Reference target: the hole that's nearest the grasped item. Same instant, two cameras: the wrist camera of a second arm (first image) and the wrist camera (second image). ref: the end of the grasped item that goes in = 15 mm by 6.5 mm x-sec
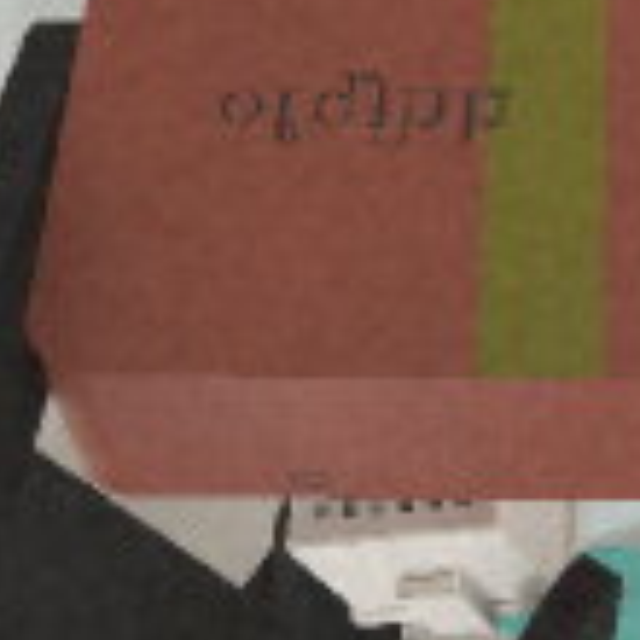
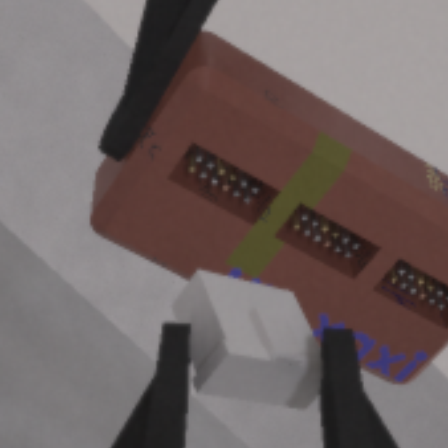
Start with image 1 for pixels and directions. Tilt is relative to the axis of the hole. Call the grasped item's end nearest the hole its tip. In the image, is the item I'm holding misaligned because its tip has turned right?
No
